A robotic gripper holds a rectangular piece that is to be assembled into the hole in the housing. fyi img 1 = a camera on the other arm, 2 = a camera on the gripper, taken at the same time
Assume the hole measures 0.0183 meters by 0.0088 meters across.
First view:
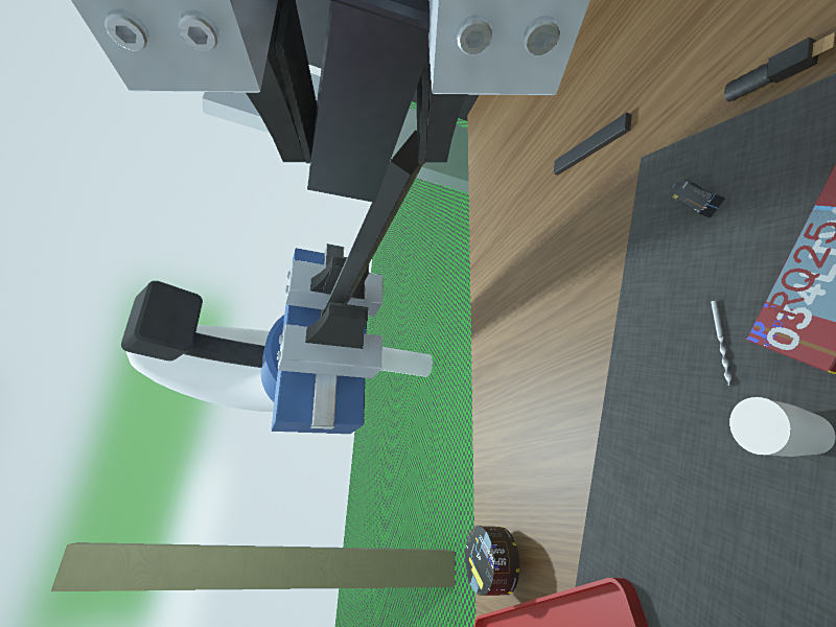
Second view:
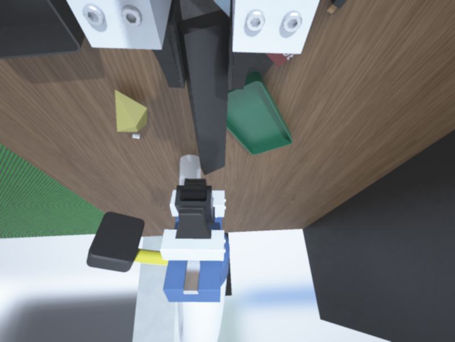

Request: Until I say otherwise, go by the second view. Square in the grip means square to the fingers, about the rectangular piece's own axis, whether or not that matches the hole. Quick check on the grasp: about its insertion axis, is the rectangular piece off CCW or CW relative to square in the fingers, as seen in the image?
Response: CCW
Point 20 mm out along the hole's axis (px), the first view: (331, 209)
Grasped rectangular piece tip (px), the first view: (413, 151)
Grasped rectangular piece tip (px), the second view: (212, 167)
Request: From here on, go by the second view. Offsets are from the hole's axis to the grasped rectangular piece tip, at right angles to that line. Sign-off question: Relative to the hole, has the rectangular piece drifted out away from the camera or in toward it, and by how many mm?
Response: Out away from the camera, 16.2 mm
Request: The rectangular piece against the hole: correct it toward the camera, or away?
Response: toward the camera
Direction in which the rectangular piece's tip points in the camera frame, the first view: [0.37, -0.41, -0.84]
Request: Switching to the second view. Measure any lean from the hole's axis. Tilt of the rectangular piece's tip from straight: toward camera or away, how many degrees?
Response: Away, 3°
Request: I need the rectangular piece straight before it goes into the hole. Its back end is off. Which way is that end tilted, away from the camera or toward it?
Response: Toward the camera.
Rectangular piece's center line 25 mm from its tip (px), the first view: (385, 208)
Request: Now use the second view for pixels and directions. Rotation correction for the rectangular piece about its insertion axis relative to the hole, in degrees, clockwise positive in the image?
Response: +28
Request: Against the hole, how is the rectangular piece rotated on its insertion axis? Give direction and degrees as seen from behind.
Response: Anticlockwise 28°
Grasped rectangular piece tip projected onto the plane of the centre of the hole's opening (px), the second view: (213, 171)
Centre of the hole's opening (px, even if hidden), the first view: (344, 155)
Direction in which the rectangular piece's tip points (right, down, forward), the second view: [-0.03, 0.43, 0.90]
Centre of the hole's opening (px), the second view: (193, 195)
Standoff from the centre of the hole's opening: 5.9 mm
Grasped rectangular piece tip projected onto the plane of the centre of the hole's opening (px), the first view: (420, 134)
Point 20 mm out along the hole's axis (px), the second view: (190, 182)
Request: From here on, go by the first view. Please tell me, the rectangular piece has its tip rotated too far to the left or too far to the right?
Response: Too far to the right.
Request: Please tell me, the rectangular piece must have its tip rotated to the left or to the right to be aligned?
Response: To the left.
